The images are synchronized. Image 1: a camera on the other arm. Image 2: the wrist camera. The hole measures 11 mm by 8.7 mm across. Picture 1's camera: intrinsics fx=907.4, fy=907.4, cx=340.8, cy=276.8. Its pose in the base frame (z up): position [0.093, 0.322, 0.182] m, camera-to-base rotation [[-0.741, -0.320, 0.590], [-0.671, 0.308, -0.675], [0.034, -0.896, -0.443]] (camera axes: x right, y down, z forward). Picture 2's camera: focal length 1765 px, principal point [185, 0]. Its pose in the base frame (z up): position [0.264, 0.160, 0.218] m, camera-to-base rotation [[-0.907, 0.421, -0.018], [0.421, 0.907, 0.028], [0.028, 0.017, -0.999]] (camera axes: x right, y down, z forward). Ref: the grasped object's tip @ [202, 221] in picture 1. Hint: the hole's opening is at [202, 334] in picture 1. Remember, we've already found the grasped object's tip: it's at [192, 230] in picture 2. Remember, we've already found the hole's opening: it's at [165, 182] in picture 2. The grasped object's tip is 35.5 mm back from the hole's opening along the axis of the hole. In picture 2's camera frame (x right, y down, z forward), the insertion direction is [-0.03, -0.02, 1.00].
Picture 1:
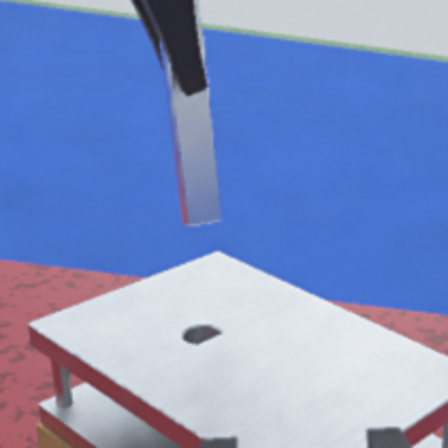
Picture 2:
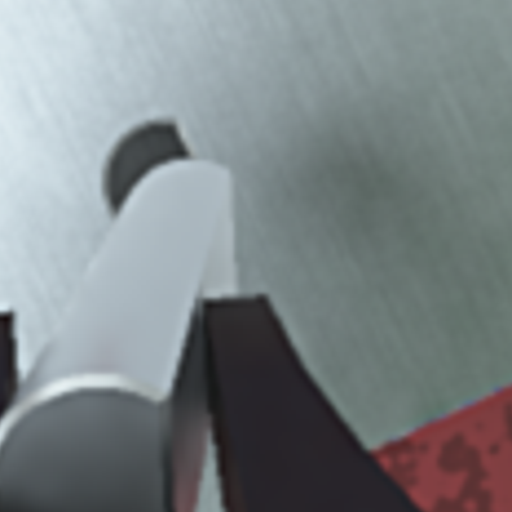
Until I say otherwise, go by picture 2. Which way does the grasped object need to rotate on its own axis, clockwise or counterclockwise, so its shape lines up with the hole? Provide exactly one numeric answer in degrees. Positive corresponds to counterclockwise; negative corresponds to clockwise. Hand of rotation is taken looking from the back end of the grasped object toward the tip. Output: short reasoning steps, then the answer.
Across its tip, its midline runs from [142, 232] to [243, 228]
Matched to the hole, that would run from [147, 250] to [238, 209]
So it's rolled about 22° clockwise
Answer: 22
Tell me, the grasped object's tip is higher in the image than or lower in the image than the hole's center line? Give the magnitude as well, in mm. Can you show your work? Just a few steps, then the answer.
Tip at [192, 230], hole at [165, 182]
Gap along the axis ≈ 35.5 mm
Pushed straight in, it lands at [180, 174]
Its miss has a component of 8.2 px up in the image
Scale that way ≈ 10.63 px/mm
Offset = 8.2 / 10.63 = 0.8 mm
Answer: Higher, 0.8 mm
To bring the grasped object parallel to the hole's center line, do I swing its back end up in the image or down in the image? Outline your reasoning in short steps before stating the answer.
Tip at [192, 230]
50 mm back along its center line: [121, 441]
If it were straight, that would be at [227, 389]
The difference has a component of 53.0 px down in the image
At about 21.68 px/mm, that's 53.0 / 21.68 = 2.4 mm
Its back end leans asin(2.4 / 50) = 3° that way, so its tip points up in the image
Answer: Up
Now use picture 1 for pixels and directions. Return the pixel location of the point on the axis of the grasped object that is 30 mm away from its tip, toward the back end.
[189, 109]
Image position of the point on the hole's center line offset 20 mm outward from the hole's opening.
[199, 271]
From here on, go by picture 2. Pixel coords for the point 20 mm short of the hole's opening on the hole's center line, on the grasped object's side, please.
[169, 211]
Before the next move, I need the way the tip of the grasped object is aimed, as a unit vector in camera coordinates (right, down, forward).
[0.07, -0.07, 1.00]
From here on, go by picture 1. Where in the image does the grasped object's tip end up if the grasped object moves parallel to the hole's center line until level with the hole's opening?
[206, 336]
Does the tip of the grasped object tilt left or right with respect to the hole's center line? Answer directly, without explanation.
Right
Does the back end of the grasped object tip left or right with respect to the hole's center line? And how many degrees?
Left, 4°
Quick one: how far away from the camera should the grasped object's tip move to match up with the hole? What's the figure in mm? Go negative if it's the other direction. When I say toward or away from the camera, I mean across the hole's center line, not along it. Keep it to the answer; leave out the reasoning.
1.2
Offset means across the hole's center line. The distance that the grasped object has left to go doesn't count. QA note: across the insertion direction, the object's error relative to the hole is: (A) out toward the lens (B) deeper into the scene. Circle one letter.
A
